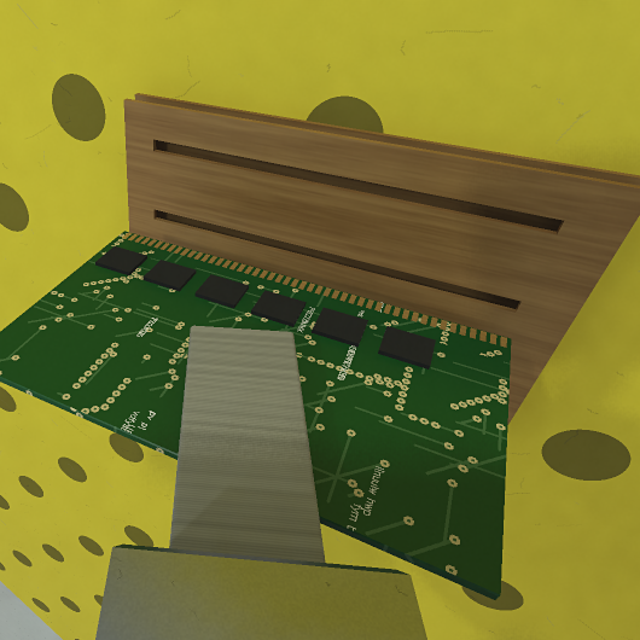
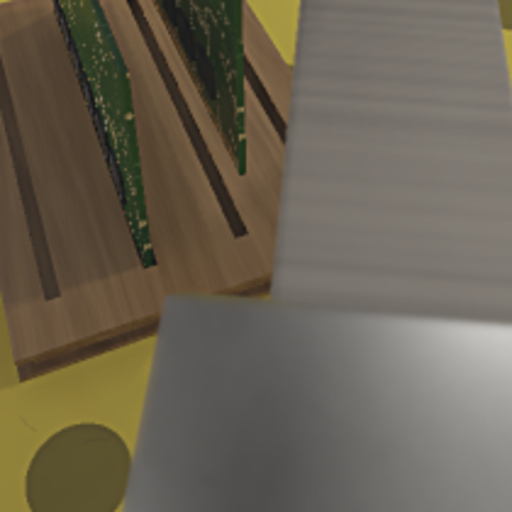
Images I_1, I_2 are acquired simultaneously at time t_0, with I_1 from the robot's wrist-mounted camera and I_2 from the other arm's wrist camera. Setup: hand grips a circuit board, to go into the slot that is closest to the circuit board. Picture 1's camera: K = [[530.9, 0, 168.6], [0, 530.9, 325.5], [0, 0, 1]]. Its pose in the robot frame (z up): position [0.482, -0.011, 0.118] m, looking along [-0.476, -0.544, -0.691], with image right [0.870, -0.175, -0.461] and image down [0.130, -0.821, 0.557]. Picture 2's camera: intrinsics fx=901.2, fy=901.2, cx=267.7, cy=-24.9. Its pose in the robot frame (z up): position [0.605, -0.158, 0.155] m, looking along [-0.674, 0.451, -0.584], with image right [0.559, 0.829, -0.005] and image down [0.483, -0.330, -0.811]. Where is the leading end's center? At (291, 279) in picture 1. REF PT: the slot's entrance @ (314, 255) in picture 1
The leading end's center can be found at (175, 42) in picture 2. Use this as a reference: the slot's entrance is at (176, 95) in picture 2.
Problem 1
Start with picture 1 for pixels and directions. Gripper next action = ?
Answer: Shift the circuit board 1.6 mm right and 1.1 mm farther from the camera. Then guide it straight in.
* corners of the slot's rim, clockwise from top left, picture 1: (156, 210), (517, 300), (511, 311), (156, 220)
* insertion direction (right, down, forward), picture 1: [0.46, -0.56, 0.69]
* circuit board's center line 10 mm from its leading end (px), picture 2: (173, 11)
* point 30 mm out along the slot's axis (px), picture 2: (168, 5)
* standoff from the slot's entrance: 16.7 mm
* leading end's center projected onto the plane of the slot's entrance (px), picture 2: (179, 90)
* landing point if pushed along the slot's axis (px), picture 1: (310, 249)
